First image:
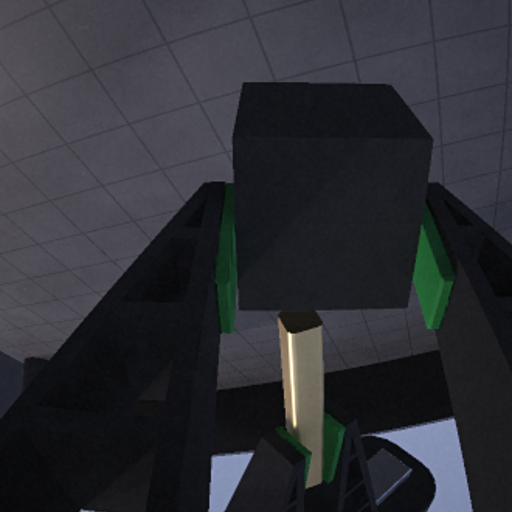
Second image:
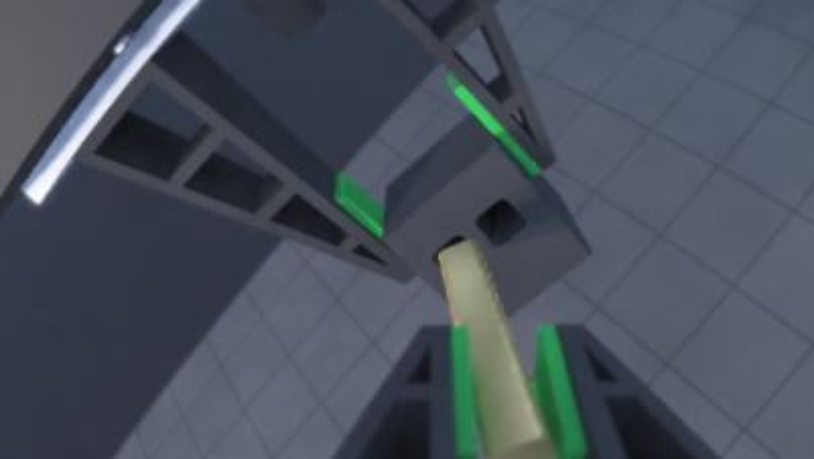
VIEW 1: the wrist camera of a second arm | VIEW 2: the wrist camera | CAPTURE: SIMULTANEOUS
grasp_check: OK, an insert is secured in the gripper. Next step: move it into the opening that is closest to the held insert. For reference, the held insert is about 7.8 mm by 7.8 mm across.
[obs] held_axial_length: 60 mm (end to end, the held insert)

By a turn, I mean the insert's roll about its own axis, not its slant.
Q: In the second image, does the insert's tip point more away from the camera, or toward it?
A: away

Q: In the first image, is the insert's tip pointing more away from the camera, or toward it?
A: toward

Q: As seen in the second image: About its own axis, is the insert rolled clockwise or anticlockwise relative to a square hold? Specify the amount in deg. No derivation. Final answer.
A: 22° anticlockwise

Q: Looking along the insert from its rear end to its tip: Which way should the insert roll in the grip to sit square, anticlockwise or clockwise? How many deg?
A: 22° clockwise
